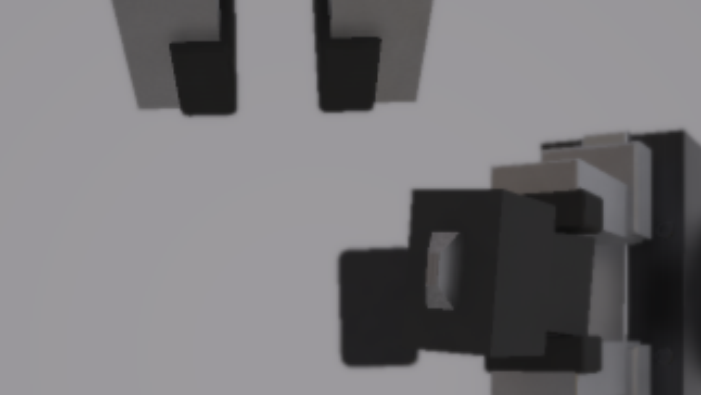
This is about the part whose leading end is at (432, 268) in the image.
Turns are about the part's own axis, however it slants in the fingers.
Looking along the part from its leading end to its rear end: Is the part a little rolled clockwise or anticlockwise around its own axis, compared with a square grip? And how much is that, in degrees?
Clockwise, 4°
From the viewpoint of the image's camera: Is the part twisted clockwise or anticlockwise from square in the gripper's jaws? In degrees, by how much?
Clockwise, 4°
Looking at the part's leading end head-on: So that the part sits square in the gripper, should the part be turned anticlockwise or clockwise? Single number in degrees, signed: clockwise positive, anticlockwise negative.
-4
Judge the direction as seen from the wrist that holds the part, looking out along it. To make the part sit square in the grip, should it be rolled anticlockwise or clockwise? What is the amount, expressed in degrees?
Clockwise, 4°
